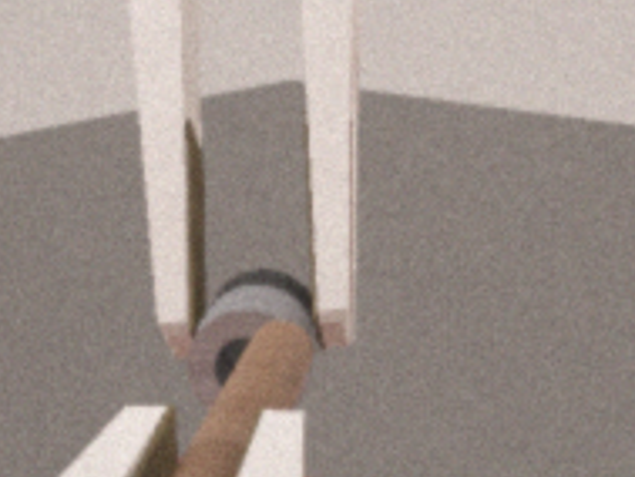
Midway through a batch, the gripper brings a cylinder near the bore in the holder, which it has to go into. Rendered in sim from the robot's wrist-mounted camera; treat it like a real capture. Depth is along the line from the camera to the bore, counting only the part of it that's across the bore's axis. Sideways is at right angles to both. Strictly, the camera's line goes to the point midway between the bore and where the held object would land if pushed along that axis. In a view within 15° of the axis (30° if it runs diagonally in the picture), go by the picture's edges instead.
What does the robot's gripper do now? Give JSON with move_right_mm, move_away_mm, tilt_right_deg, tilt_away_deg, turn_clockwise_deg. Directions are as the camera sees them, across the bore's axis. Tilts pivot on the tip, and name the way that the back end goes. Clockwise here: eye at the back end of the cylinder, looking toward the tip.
{"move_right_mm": -4.0, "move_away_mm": 5.8, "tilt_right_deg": 3, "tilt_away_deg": -2, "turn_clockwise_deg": 0}
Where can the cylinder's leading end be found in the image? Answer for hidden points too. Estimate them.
[283, 348]
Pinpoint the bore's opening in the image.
[247, 369]
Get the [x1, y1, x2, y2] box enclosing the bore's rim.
[214, 337, 281, 400]
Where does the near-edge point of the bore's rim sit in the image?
[258, 339]
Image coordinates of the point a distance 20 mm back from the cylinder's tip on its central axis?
[258, 395]
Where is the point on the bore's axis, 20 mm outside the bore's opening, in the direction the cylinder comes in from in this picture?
[229, 416]
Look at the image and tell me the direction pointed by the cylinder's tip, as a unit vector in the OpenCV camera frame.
[0.09, -0.37, 0.93]
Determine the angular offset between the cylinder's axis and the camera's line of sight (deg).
21.6°
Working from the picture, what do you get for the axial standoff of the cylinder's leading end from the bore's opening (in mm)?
1.8 mm
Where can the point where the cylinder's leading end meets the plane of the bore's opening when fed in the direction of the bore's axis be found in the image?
[284, 344]
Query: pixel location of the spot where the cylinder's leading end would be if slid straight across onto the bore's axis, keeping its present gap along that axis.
[246, 373]
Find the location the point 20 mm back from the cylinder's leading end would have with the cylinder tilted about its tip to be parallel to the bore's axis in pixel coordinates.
[268, 394]
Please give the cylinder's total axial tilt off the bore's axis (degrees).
3.8°
